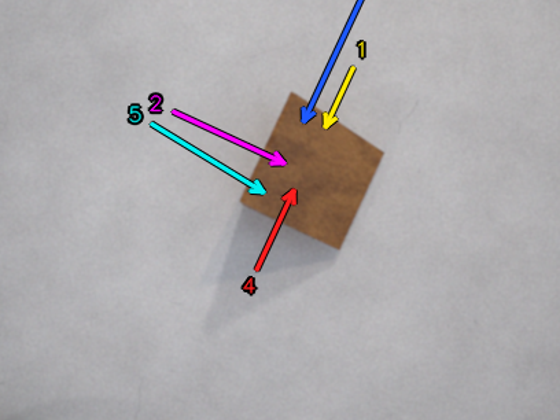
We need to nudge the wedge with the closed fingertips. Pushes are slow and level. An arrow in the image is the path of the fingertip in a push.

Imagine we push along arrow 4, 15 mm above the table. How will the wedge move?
It slides along with almost no turn.
